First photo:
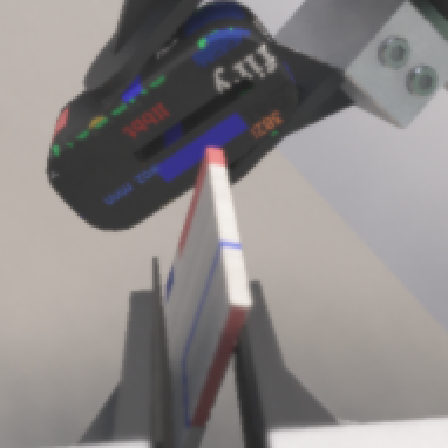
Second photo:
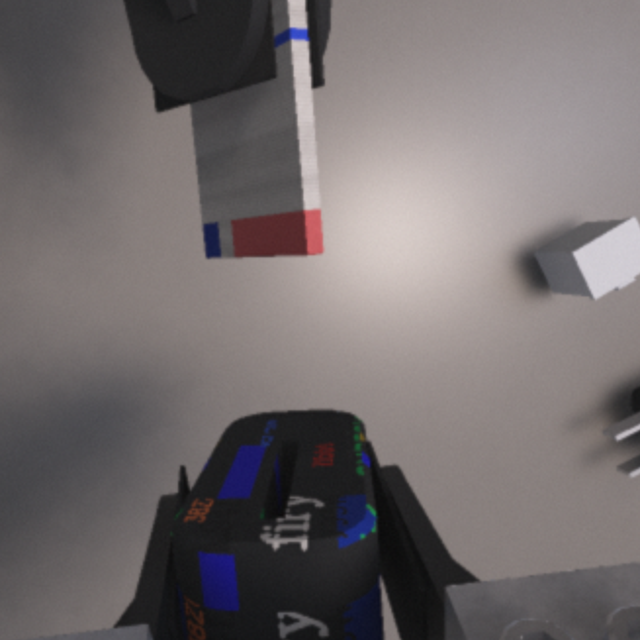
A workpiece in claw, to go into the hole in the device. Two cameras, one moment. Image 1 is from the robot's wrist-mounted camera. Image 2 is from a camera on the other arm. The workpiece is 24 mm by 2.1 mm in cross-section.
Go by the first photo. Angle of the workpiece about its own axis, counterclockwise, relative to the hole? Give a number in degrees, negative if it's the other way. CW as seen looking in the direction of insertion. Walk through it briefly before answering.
Across its leading end, its midline runs from (185, 219) to (199, 221)
Matched to the hole, that would run from (187, 215) to (196, 225)
So it's rolled about 39° counterclockwise
=> +39
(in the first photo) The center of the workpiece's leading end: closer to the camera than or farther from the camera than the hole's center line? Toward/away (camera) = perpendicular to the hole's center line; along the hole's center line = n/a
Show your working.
The first photo: leading end at (192, 220), hole at (192, 120)
The second photo: leading end at (257, 256), hole at (282, 473)
Let g be the gap along the axis, d the offset away from the first photo's camera, and s the offset to the right in the first photo
s ≈ -1.8 mm
In the first photo it looks 14.0 mm out along the axis: 0.44 g + 0.9 d + 0.01 s = 14.0
In the second photo it looks 26.0 mm out along the axis: 0.93 g + 0.23 d - 0.29 s = 26.0
Solving: g = 26.8 mm, d = 2.5 mm
=> Farther
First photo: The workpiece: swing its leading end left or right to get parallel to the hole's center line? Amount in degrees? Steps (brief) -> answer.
Leading end at (192, 220)
30 mm back along its center line: (207, 379)
If it were straight, that would be at (207, 379)
The difference has a component of 0.0 px left
At about 9.43 px/mm, that's 0.0 / 9.43 = 0.0 mm
Its rear end leans asin(0.0 / 30) = 0° that way
=> 0°
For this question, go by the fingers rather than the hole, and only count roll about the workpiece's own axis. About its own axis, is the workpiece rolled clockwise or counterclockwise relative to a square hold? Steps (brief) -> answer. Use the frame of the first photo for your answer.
Across its leading end, its midline runs from (185, 219) to (199, 221)
Square in the fingers, that would run from (184, 221) to (199, 219)
So it's rolled about 19° clockwise
=> Clockwise
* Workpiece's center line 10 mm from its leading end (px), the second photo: (249, 173)
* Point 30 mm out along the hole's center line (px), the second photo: (261, 229)
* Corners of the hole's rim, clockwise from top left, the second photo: (281, 441), (299, 440), (285, 518), (259, 519)
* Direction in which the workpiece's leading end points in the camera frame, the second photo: [0.09, 0.99, 0.14]
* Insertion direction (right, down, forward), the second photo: [0.09, 0.99, 0.14]
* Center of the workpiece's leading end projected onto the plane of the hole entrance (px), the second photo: (276, 465)
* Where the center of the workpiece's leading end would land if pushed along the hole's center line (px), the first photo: (183, 134)
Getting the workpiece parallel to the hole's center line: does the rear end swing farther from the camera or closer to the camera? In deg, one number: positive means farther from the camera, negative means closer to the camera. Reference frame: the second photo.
0
